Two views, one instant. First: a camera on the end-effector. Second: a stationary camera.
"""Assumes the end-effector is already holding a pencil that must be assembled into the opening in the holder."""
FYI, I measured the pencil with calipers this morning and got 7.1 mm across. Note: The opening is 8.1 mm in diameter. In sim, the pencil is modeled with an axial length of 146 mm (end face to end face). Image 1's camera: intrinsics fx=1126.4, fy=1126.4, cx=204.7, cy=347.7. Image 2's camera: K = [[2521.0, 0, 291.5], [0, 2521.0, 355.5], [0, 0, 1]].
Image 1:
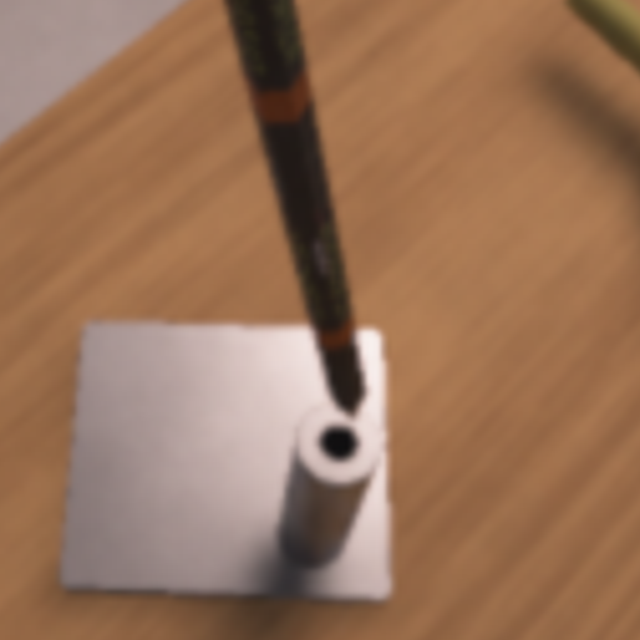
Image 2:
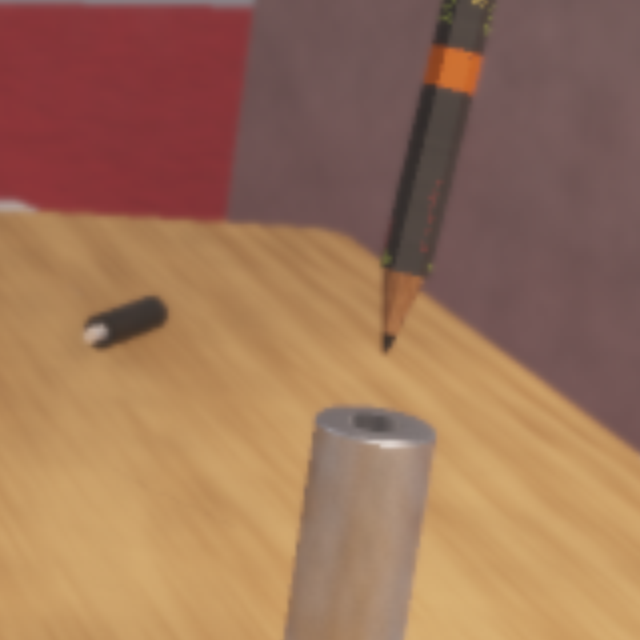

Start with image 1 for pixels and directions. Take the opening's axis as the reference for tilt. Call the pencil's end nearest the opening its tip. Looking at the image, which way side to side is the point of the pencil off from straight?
Right

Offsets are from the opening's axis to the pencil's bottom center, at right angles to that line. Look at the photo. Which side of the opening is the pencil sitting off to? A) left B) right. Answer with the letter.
B

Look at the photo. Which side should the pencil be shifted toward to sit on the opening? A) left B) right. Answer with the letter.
A
